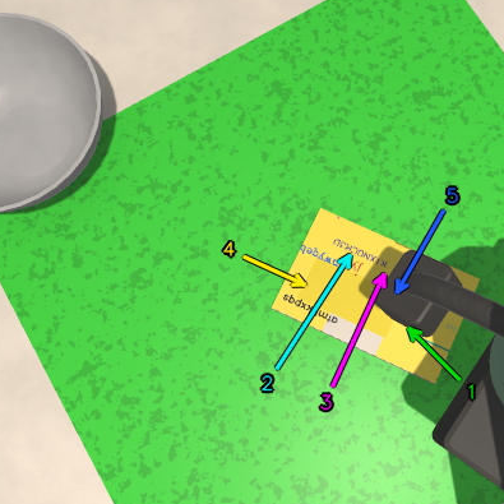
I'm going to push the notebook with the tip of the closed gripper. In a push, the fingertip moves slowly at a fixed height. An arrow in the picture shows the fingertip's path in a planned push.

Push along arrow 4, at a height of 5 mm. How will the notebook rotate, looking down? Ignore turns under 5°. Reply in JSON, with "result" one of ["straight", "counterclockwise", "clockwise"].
{"result": "straight"}
